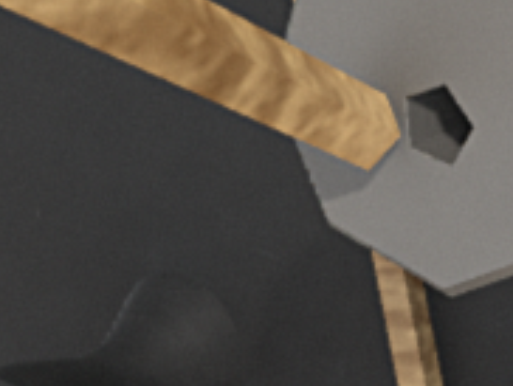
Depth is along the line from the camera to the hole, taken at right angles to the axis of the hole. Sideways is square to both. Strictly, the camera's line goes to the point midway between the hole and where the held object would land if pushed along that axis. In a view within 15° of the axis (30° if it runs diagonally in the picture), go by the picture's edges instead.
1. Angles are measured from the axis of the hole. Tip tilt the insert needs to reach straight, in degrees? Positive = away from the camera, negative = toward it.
-13°
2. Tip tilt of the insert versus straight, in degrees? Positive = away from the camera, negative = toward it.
+13°
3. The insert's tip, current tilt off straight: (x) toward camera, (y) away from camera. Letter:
y
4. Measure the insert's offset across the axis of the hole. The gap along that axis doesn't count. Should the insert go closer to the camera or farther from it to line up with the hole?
Closer
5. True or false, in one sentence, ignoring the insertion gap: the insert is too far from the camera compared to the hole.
True, it is too far from the camera.
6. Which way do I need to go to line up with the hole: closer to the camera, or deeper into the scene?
Closer to the camera.
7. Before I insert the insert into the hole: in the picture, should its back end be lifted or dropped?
Dropped
